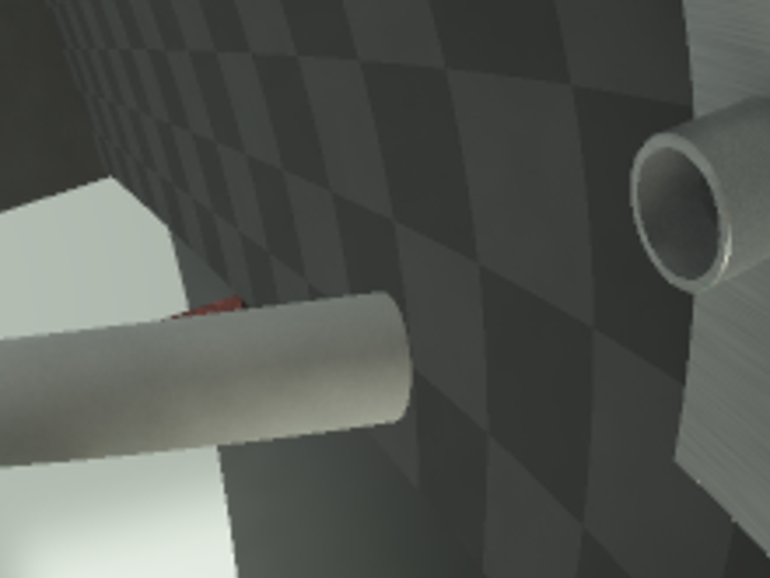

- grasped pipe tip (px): (387, 356)
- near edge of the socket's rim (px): (713, 196)
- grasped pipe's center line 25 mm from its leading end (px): (209, 380)
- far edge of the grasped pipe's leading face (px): (368, 363)
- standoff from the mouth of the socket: 53.4 mm
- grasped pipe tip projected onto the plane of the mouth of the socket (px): (662, 243)
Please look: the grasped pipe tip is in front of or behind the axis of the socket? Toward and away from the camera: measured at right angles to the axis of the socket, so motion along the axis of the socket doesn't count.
behind
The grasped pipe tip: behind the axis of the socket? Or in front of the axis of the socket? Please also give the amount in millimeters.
5.8 mm behind
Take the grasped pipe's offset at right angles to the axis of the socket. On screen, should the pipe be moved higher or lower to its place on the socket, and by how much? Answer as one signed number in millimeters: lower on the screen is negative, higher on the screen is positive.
+2.9 mm
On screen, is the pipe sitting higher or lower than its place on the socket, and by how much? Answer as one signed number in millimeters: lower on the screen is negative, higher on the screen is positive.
-2.9 mm
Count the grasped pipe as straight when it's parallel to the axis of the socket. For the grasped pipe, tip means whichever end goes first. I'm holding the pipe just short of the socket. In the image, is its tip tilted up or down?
Down
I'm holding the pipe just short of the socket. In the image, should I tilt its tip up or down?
Up
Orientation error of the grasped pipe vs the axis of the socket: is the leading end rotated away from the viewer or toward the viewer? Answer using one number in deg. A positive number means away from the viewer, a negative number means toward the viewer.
-1
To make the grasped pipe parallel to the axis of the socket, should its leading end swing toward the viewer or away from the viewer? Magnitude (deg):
1° away
